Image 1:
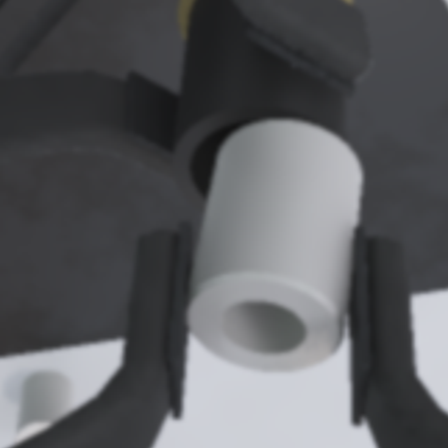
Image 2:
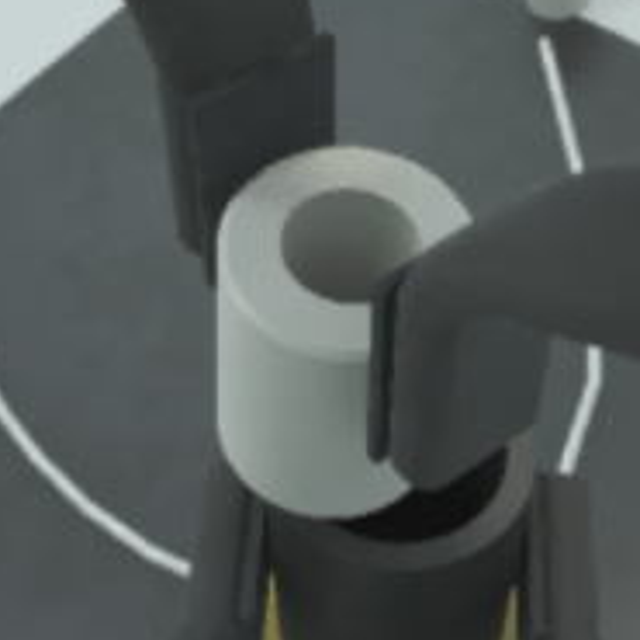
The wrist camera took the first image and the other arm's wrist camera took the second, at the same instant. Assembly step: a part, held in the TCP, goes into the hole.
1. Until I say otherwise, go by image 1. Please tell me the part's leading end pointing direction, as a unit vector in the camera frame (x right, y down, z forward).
[0.14, -0.70, 0.70]
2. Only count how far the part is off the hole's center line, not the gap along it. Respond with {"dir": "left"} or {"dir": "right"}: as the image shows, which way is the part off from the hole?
{"dir": "right"}
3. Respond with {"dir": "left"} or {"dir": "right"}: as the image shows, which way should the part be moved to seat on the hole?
{"dir": "left"}
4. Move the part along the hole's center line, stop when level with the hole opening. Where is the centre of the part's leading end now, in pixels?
x=289, y=146
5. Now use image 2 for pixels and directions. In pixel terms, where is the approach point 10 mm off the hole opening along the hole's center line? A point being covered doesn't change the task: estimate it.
x=403, y=375
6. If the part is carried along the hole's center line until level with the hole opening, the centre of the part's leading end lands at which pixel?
x=329, y=447
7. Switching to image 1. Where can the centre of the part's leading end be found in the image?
x=289, y=172
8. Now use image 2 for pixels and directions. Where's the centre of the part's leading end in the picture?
x=328, y=416
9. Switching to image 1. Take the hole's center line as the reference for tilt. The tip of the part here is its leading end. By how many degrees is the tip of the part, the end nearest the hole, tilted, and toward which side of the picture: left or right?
6° to the right
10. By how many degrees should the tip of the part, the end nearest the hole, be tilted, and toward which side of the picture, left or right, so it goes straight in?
6° to the left
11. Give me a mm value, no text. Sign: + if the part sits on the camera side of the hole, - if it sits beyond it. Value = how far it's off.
4.5
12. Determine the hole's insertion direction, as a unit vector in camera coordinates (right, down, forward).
[0.03, -0.70, 0.71]
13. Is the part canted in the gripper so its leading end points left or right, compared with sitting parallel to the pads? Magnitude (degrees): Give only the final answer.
6° right
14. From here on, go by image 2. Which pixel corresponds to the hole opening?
x=399, y=448
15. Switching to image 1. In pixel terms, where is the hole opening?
x=259, y=171
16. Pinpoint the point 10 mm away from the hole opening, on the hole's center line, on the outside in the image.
x=257, y=231
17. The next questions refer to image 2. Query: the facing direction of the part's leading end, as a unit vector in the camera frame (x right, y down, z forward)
[-0.10, 0.54, 0.84]
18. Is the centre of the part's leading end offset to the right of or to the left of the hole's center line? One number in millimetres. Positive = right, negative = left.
-5.7
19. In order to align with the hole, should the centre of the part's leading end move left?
no
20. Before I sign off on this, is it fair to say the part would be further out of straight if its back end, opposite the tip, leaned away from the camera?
No
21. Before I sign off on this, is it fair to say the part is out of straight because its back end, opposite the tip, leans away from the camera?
No
